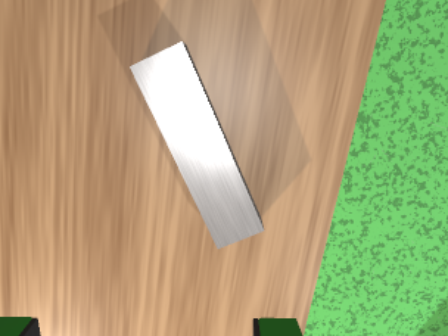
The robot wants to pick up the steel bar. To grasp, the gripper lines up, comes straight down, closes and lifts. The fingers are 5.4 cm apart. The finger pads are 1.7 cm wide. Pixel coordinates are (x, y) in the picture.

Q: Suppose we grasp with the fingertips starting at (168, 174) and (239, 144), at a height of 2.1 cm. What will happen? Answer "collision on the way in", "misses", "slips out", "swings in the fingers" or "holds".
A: holds
